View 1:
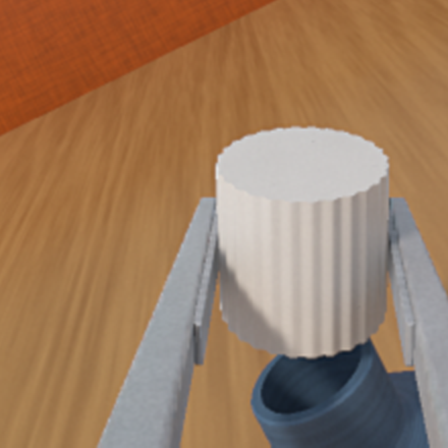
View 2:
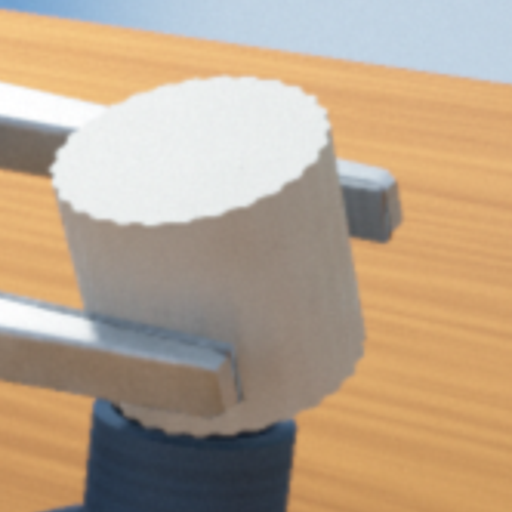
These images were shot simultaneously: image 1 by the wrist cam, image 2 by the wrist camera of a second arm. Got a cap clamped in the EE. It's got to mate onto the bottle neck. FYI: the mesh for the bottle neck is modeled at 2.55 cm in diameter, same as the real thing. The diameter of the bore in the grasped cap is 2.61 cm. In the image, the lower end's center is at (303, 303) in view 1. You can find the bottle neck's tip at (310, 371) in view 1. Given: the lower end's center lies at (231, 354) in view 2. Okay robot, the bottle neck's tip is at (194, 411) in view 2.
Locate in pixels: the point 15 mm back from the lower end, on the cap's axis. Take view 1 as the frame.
(302, 232)

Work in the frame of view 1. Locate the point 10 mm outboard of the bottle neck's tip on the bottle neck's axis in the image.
(287, 326)

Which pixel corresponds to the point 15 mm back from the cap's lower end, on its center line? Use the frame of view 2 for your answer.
(210, 251)

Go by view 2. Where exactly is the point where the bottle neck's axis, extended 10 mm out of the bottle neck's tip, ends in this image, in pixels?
(203, 335)

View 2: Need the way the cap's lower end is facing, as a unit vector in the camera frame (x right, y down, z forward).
[0.27, 0.80, 0.53]

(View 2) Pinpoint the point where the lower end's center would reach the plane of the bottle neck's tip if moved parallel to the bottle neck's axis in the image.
(223, 429)

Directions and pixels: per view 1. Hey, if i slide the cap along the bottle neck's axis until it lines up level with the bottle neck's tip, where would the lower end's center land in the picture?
(324, 345)

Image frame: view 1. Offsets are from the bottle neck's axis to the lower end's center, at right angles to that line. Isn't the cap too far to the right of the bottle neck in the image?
Yes

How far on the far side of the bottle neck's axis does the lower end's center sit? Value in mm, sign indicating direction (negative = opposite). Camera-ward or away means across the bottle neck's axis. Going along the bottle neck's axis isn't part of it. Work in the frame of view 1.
5.1

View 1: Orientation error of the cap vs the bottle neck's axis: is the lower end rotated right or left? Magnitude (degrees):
23 degrees left

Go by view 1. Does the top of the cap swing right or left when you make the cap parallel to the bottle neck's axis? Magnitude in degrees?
23 degrees left

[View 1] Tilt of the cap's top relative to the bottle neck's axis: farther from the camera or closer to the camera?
Closer

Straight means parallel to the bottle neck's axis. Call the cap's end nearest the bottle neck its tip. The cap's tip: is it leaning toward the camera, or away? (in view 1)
away

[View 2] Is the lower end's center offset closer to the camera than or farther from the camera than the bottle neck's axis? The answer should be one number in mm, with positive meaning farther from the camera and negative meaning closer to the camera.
-5.7

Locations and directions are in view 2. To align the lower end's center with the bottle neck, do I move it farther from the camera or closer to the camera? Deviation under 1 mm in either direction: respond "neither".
Farther
